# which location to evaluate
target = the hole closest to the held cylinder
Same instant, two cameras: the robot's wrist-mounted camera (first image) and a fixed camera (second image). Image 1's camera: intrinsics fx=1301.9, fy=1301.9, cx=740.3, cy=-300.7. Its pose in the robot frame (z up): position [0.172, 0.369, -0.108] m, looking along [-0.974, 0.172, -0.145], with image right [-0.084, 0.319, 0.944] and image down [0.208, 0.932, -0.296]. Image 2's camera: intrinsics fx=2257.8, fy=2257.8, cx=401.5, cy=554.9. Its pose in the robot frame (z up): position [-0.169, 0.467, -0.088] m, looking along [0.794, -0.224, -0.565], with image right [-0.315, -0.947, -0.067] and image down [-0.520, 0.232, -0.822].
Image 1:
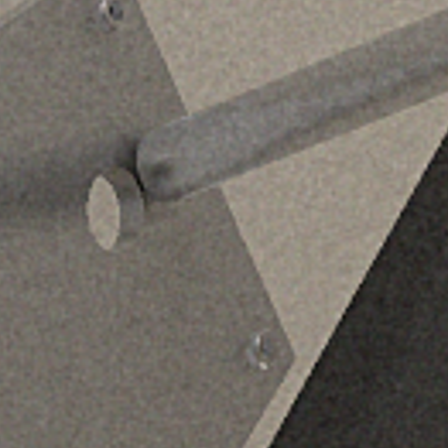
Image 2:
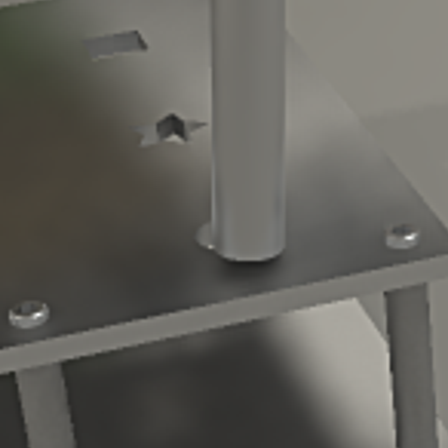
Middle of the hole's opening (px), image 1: (116, 209)
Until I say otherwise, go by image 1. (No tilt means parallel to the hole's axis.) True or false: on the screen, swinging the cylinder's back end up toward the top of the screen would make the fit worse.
True
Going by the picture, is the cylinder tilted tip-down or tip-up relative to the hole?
tip-down
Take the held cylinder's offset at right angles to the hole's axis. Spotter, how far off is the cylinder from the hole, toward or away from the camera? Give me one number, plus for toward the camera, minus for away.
-6 mm
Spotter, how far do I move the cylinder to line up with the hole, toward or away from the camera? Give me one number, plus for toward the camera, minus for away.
+6 mm
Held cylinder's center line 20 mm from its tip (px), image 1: (323, 100)
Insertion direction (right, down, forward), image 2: [0.07, 0.82, 0.57]
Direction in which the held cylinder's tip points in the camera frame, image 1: [-0.90, 0.40, 0.17]
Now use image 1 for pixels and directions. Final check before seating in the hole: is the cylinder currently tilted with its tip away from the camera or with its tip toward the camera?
It is tilted with its tip 3° away from the camera.
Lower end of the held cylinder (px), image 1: (164, 165)
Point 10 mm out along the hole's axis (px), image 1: (203, 185)
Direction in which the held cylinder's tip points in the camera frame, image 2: [-0.04, 0.85, 0.53]
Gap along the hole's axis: 1 mm
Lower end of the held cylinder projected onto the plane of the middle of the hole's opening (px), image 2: (249, 258)
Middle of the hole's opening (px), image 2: (231, 232)
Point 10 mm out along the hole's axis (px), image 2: (221, 151)
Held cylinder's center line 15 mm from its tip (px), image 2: (248, 117)
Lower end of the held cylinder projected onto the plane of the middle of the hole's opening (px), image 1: (151, 169)
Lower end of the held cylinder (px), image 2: (248, 246)
